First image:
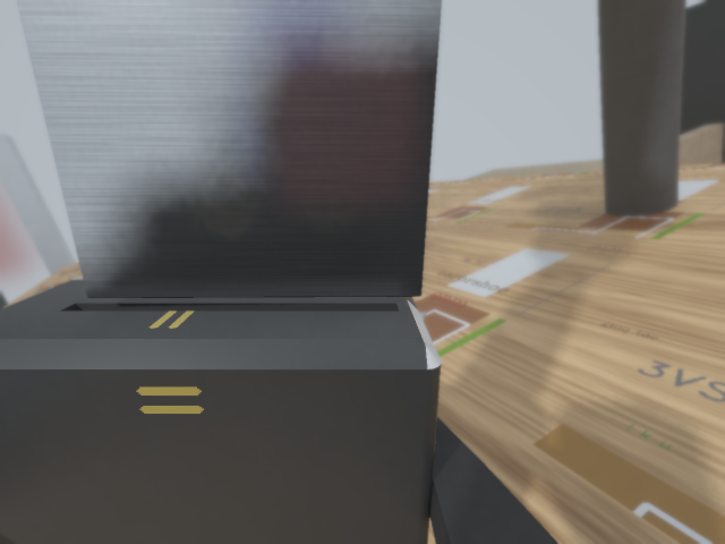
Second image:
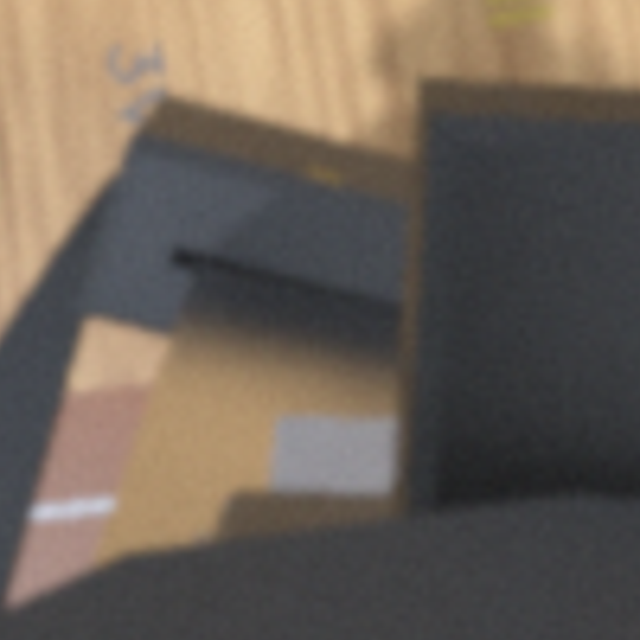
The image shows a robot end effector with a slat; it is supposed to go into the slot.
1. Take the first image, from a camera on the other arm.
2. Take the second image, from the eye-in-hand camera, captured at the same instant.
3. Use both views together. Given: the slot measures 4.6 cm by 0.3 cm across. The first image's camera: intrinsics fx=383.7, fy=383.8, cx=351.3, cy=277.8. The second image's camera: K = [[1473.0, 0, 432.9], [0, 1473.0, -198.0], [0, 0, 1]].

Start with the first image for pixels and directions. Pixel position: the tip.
[257, 295]
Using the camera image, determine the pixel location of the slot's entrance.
[232, 307]
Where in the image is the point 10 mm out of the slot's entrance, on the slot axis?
[225, 235]
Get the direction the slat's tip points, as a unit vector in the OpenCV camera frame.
[0.00, 0.94, 0.33]
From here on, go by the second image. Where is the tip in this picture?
[343, 304]
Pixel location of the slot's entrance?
[320, 294]
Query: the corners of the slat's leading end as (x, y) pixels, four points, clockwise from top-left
[196, 261], [492, 332], [488, 346], [193, 275]
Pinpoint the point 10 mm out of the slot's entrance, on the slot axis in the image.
[319, 315]
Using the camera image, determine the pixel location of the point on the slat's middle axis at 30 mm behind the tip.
[341, 384]
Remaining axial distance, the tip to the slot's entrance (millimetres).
1.7 mm
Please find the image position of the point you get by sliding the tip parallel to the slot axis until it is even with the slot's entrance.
[343, 300]
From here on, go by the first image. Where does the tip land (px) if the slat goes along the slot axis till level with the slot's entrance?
[258, 306]
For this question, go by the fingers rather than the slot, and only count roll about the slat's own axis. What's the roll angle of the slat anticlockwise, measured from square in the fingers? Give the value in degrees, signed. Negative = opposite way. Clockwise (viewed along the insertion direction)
-11
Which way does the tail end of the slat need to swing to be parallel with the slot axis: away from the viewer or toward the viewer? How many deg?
Away, 3 degrees
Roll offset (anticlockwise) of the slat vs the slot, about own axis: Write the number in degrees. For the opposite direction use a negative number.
1
